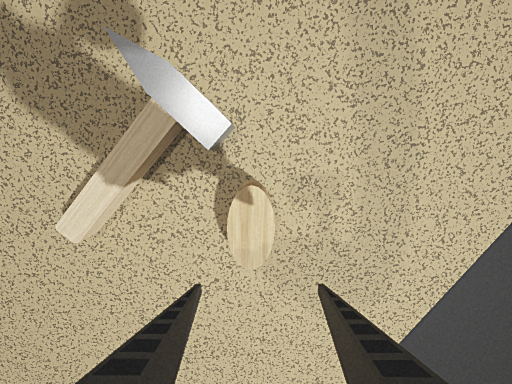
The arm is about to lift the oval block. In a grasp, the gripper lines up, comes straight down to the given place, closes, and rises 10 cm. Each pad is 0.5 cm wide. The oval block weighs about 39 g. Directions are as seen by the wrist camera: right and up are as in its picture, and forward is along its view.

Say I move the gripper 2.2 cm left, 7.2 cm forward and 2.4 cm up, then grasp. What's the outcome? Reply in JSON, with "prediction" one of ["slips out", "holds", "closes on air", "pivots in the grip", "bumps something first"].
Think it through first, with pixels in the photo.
Open fingertips: [200, 221] and [266, 220]
Their height above the table: 1.5 cm
Way in: a finger hits the oval block at [267, 223].
Answer: {"prediction": "bumps something first"}

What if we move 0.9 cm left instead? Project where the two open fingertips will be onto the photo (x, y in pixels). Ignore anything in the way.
[184, 288] and [300, 288]

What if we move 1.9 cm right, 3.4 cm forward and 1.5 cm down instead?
[243, 285] and [329, 284]
